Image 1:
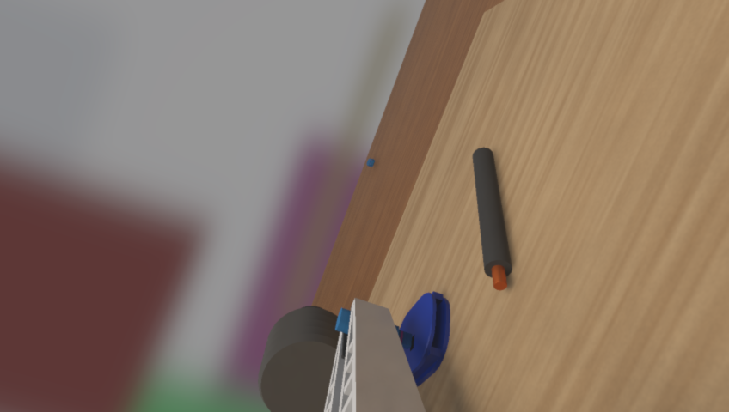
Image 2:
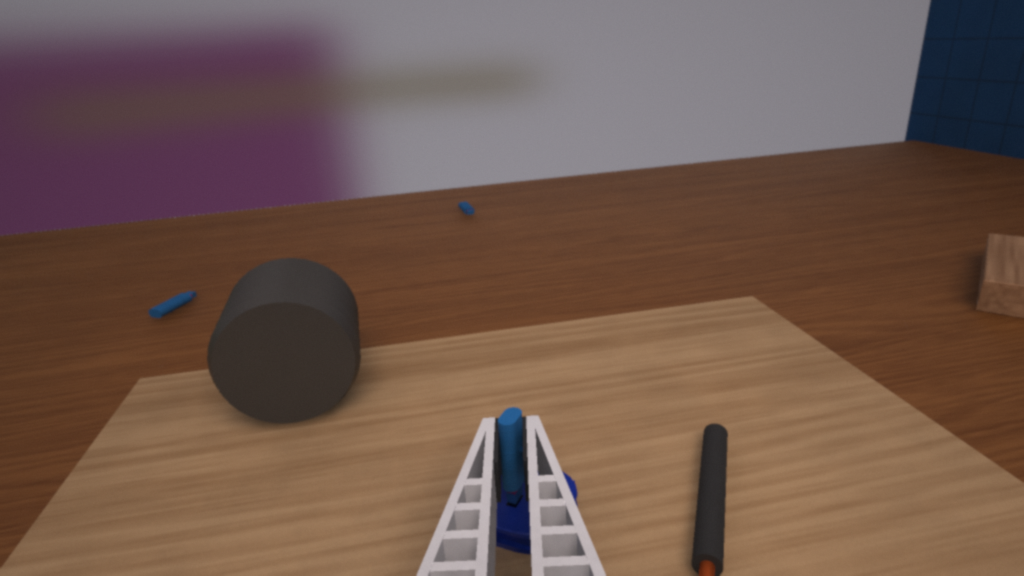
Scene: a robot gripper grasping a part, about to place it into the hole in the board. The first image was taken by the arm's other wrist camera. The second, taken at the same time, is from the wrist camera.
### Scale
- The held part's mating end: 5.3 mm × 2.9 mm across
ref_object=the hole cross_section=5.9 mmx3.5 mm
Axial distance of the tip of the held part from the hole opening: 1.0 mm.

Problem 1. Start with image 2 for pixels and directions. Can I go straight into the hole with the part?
Yes. It's lined up and straight, so push it straight in.

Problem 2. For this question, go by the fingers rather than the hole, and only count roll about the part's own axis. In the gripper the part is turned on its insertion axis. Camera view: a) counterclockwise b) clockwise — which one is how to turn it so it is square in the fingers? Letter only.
a

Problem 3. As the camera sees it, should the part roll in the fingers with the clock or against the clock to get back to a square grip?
against the clock
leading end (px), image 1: (410, 341)
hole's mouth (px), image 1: (412, 342)
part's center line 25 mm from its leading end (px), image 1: (349, 322)
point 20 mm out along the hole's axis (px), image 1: (364, 327)
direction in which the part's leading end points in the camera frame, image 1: [0.93, 0.34, 0.14]
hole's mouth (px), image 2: (514, 500)
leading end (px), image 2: (515, 497)
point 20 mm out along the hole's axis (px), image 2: (511, 446)
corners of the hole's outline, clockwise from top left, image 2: (513, 492), (523, 495), (515, 508), (505, 505)
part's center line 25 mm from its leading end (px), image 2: (510, 429)
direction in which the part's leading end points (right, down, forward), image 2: [0.05, 0.92, 0.38]
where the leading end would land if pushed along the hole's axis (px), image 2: (515, 500)
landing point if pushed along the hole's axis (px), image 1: (412, 342)
